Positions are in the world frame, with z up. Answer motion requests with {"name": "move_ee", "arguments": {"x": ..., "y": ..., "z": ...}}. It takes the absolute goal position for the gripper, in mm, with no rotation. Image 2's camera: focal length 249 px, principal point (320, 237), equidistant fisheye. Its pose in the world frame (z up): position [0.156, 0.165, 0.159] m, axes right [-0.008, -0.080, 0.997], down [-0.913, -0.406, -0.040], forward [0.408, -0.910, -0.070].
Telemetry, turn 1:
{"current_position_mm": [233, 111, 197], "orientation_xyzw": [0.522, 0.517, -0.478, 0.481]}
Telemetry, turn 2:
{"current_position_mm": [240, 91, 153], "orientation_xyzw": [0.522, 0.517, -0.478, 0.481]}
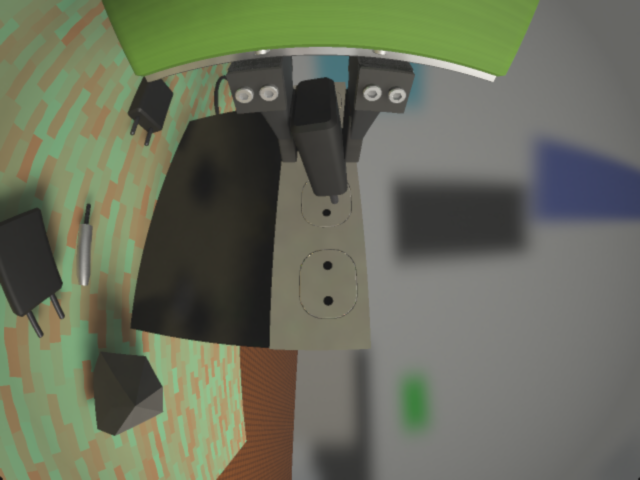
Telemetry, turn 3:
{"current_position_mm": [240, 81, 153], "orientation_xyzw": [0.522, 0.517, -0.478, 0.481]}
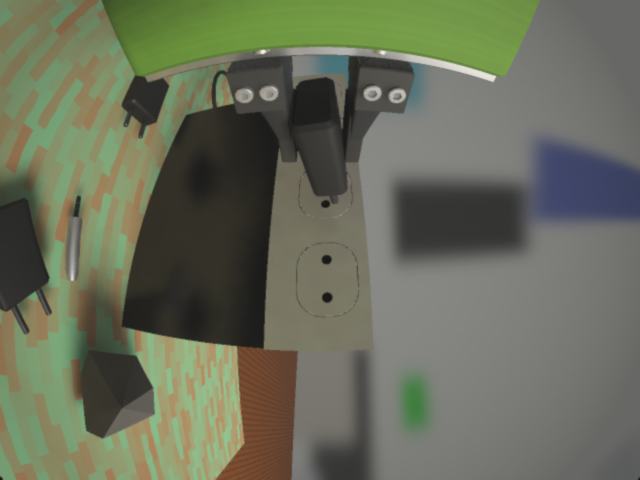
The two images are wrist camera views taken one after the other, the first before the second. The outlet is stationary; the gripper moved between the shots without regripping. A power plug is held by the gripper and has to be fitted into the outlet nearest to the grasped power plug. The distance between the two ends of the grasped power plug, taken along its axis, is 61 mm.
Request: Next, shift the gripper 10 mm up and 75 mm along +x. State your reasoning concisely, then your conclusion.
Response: Now at [240, 81, 153]
Move by [75, 0, 10]
x: 240 + 75 = 315
y: 81 + 0 = 81
z: 153 + 10 = 163
Answer: {"name": "move_ee", "arguments": {"x": 315, "y": 81, "z": 163}}
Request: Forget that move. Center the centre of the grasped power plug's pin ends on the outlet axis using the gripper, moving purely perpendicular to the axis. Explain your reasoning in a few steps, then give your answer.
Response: Now at [240, 81, 153]
Move by [-1, 0, -5]
x: 240 - 1 = 239
y: 81 + 0 = 81
z: 153 - 5 = 148
Answer: {"name": "move_ee", "arguments": {"x": 239, "y": 81, "z": 148}}
